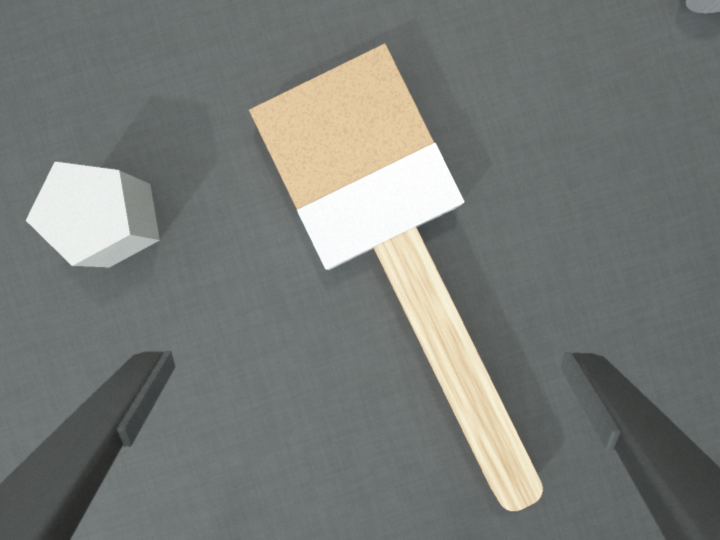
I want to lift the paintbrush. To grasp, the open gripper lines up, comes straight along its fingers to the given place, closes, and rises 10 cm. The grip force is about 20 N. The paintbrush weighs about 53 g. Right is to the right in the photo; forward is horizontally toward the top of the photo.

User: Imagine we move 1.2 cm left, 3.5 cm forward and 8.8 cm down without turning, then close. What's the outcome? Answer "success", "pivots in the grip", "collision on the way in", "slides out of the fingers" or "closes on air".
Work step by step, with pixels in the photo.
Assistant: Open fingertips: [239, 233] and [437, 233]
Their height above the table: 0.8 cm
Way in: clear.
The fingers overlap it by 0.7 cm from their tips.
Width at the pads: 4.4 cm
Once gripped, the pads press on it about 25° from head-on.
Weight: about 53 g
Center of mass: [392, 234]
The pads can hold that.
Answer: success

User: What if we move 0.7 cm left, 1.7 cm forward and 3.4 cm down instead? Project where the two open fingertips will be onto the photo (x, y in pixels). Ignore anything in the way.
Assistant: [202, 275] and [484, 275]
